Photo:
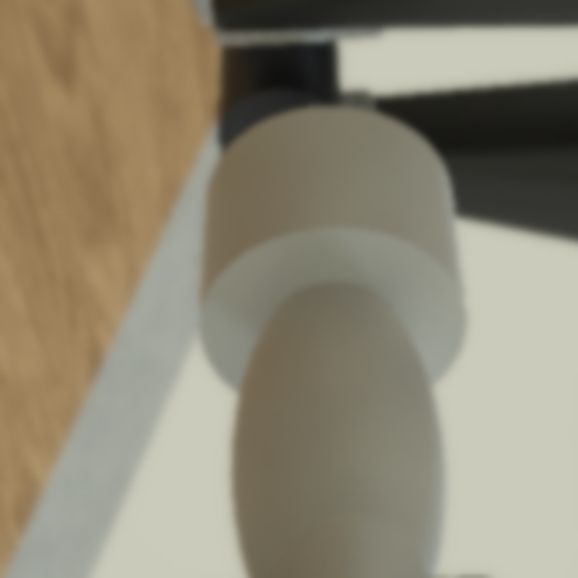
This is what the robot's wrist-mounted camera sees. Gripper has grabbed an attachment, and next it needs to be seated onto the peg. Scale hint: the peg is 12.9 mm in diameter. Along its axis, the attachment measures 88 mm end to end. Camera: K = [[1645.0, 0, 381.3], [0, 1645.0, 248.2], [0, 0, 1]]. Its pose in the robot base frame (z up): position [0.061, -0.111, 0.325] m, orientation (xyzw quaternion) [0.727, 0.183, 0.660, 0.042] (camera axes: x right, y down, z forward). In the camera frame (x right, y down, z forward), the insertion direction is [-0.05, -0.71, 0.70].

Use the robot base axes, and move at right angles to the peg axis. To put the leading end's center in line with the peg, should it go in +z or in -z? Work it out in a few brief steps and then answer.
Move right ≈ -4.6 mm, along [0.10, 0.35, 0.93]
Move away from the camera ≈ 2.1 mm, along [0.84, -0.53, 0.11]
z: -4.6 × 0.93 + 2.1 × 0.11 = -4.0 mm
=> -z

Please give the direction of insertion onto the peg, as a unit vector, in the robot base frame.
[0.53, 0.77, -0.35]

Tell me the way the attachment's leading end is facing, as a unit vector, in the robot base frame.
[0.59, 0.73, -0.34]

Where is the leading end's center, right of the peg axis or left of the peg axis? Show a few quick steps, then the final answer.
Leading end at [328, 203], peg at [280, 138]
Gap along the axis ≈ 12.0 mm
Pushed straight on, it lands at [325, 121]
Its miss has a component of 45.5 px right
Scale that way ≈ 9.83 px/mm
Offset = 45.5 / 9.83 = 4.6 mm
=> Right

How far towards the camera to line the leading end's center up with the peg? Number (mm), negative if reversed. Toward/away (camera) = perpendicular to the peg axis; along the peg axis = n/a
-2.1

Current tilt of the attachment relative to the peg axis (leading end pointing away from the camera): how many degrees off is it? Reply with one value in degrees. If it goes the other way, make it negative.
+4

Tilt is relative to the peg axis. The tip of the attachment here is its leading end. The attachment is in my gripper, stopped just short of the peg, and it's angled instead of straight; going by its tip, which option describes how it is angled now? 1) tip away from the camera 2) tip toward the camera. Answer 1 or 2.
1
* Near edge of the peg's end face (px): [278, 89]
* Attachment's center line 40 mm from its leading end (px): [340, 530]
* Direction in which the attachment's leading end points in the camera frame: [-0.05, -0.66, 0.75]
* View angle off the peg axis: 41°
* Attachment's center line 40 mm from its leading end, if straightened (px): [342, 552]
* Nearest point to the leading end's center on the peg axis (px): [281, 220]
